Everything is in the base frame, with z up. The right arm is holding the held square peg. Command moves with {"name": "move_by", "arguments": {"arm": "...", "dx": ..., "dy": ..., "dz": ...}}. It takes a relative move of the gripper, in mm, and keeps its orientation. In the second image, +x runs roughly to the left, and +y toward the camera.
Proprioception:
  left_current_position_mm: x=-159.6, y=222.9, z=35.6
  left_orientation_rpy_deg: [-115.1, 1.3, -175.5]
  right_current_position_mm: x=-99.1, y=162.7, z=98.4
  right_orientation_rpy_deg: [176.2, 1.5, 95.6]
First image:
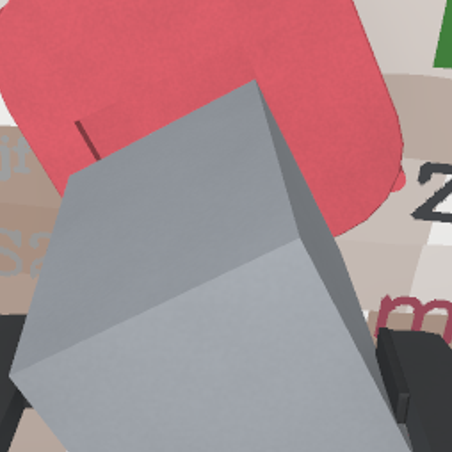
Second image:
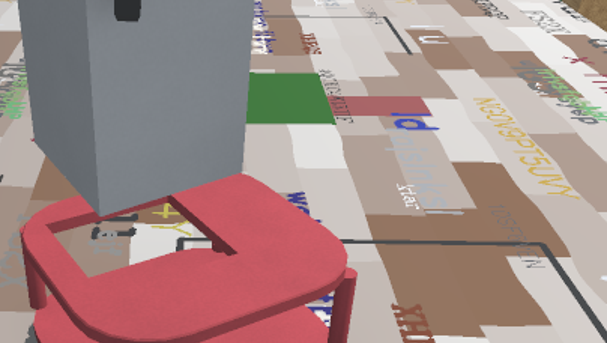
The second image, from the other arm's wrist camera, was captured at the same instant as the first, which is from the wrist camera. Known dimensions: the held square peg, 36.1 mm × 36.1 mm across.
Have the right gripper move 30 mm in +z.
{"name": "move_by", "arguments": {"arm": "right", "dx": 0.0, "dy": 0.0, "dz": 30.0}}

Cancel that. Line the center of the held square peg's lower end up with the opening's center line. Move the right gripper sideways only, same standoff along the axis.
{"name": "move_by", "arguments": {"arm": "right", "dx": 0.5, "dy": -3.7, "dz": 0.0}}
